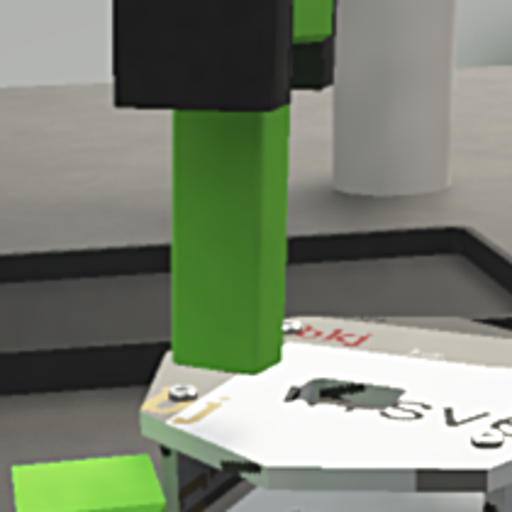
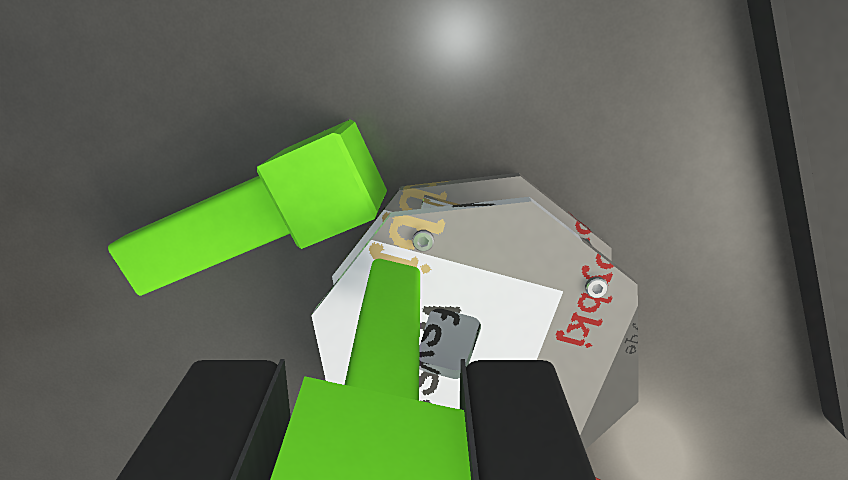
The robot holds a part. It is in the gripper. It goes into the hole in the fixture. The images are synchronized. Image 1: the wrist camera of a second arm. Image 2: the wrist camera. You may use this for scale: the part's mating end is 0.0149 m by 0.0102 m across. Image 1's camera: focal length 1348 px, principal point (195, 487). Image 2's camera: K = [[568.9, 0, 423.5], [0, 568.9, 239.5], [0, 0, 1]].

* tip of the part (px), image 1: (227, 363)
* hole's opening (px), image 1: (347, 393)
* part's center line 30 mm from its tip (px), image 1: (230, 160)
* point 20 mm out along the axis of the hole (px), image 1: (348, 269)
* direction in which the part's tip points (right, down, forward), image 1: [-0.01, 0.94, 0.35]
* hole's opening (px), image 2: (447, 344)
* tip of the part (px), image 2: (389, 293)
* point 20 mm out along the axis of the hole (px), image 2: (445, 396)
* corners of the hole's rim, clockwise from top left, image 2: (431, 305), (484, 319), (462, 381), (412, 368)
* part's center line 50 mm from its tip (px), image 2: (367, 474)
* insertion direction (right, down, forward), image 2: [0.06, -0.34, 0.94]
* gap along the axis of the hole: 8.3 mm
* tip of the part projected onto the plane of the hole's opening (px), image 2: (393, 277)
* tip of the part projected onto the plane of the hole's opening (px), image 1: (228, 414)

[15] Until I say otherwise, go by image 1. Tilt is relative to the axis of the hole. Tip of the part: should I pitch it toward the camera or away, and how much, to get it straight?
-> Away, 3°

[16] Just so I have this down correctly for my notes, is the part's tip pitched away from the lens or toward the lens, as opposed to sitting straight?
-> Toward

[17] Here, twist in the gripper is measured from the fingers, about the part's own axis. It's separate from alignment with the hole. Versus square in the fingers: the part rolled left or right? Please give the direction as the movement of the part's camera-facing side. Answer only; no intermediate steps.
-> left

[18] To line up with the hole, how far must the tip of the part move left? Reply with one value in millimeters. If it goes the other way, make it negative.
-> -18.5

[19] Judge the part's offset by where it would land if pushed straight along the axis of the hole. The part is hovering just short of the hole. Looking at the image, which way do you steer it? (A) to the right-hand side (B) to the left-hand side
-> A

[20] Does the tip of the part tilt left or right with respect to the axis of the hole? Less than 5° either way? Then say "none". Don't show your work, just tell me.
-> none

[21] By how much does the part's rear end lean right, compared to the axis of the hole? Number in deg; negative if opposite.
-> 2

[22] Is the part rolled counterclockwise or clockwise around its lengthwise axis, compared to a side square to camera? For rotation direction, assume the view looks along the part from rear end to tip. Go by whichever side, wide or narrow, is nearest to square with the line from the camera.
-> clockwise

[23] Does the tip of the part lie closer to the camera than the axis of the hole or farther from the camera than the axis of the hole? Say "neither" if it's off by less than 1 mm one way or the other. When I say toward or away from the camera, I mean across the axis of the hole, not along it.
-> closer
